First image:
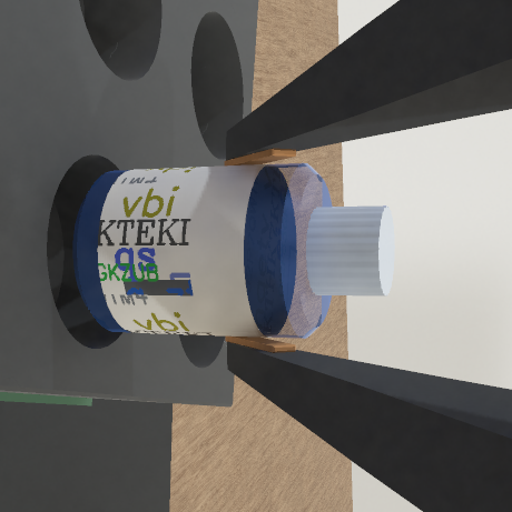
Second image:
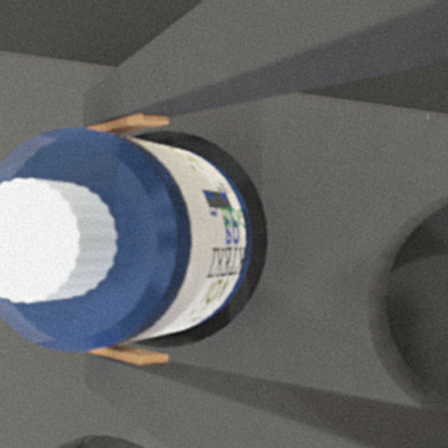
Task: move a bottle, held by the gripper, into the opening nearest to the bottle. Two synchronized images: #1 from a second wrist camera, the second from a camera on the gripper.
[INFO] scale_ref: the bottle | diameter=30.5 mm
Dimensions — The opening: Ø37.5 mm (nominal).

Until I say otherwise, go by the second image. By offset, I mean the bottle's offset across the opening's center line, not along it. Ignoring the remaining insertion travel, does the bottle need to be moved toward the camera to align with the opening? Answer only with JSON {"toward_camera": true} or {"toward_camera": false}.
{"toward_camera": false}
